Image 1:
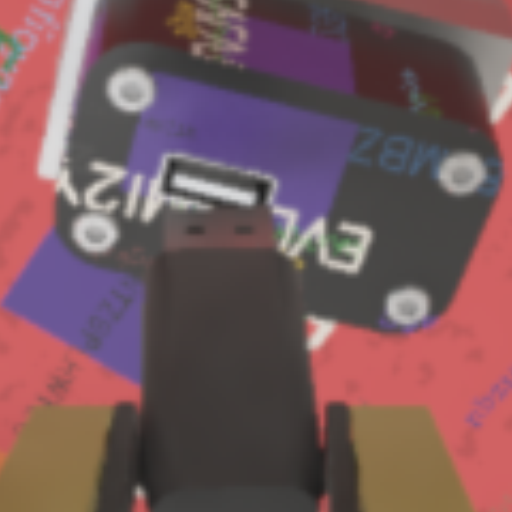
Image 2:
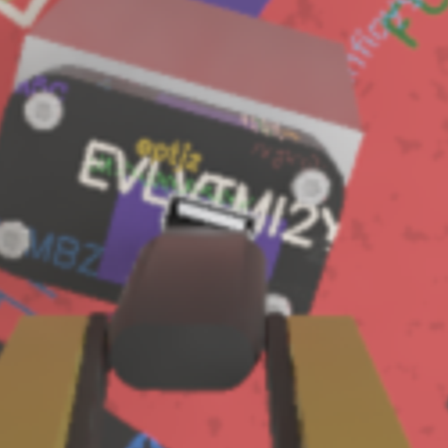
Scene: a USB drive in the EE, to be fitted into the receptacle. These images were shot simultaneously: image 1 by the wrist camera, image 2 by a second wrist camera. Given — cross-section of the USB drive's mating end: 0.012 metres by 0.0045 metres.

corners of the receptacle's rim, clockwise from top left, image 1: (168, 154), (275, 180), (262, 218), (157, 193)
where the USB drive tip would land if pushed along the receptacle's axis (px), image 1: (218, 178)
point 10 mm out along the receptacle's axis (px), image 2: (209, 235)
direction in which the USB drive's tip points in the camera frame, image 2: [0.05, -0.30, 0.95]
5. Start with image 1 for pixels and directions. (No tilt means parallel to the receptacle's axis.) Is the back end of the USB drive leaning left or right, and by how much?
Right, 2°
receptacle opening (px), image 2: (209, 223)
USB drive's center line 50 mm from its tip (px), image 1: (234, 503)
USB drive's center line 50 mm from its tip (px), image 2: (183, 351)
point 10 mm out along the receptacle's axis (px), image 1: (215, 231)
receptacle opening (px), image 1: (216, 186)
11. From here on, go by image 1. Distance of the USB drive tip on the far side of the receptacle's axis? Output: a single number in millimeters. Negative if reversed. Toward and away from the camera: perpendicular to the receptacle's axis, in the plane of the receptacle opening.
-1.1
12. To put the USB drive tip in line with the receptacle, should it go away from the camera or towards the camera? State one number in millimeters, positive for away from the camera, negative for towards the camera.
1.1
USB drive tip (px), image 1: (218, 223)
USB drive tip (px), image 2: (206, 244)
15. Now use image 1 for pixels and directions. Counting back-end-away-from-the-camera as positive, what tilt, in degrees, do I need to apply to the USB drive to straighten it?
2 degrees
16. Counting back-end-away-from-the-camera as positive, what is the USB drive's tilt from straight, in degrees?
-2 degrees
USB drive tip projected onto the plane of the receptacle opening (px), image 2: (207, 231)
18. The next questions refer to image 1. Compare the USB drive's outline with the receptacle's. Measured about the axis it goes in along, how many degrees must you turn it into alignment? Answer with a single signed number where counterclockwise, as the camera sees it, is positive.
-16 degrees
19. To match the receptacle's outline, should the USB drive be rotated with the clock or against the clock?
with
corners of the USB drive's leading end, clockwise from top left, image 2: (162, 227), (250, 228), (250, 261), (162, 260)
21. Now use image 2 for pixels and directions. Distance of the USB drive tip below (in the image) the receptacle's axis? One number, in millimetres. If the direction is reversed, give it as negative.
1.1
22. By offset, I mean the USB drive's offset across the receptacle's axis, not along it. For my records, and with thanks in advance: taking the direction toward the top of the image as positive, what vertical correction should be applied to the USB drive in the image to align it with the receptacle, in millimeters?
+1.1 mm
